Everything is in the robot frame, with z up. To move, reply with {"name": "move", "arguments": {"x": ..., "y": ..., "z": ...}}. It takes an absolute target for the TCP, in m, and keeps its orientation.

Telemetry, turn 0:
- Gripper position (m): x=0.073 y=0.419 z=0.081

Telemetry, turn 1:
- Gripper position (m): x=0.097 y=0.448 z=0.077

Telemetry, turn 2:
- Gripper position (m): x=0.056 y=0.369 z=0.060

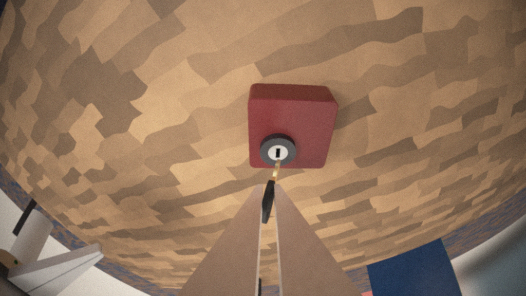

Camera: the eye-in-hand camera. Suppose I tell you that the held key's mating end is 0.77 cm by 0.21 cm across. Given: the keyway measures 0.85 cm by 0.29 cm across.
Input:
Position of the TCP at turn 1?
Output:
x=0.097 y=0.448 z=0.077
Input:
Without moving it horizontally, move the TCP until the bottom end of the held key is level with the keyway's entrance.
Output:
{"name": "move", "arguments": {"x": 0.056, "y": 0.369, "z": 0.052}}
